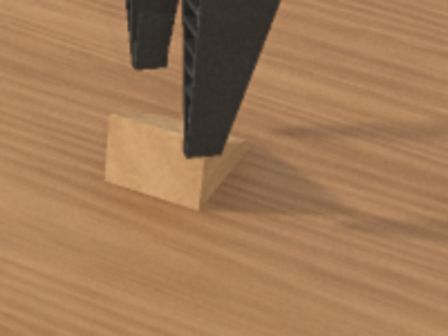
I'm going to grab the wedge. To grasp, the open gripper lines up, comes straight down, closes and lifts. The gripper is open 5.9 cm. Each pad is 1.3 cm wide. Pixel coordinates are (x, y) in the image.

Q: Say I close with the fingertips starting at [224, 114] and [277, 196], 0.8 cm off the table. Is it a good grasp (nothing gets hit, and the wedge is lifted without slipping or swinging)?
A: No
